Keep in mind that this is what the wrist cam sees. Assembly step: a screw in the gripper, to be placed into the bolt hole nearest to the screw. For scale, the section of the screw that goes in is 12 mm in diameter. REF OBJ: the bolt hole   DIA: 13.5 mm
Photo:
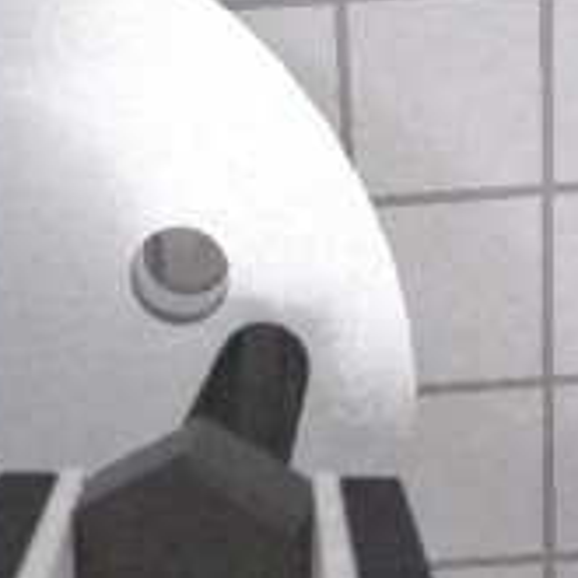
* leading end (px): (264, 365)
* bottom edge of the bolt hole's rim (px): (180, 325)

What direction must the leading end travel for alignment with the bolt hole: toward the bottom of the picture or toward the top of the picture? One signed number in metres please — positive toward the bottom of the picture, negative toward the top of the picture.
-0.009

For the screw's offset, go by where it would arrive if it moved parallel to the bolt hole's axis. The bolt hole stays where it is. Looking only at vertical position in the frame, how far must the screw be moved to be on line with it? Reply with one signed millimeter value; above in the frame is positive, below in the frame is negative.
+9 mm
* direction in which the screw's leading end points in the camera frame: [0.11, -0.33, 0.94]

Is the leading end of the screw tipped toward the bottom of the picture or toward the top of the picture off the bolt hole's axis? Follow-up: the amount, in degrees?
up, 1 degree
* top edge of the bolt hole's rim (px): (179, 225)
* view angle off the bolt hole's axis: 10 degrees

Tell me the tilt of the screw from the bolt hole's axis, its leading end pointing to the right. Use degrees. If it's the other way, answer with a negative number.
6
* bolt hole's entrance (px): (180, 276)

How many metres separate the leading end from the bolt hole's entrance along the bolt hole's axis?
Hard to tell from nearly end-on: roughly 0.007 to 0.027 m. A side view would help.
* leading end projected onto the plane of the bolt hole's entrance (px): (262, 341)
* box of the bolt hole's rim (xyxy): [130, 225, 230, 325]
